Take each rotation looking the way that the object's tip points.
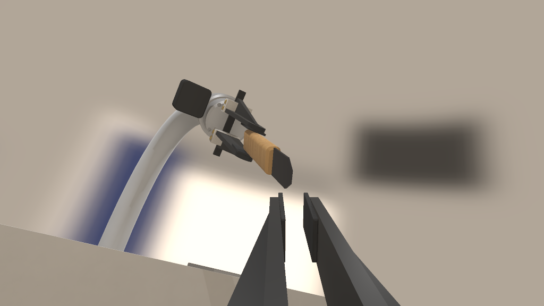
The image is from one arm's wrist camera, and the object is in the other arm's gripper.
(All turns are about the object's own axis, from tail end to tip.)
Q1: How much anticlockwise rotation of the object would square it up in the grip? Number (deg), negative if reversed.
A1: 20
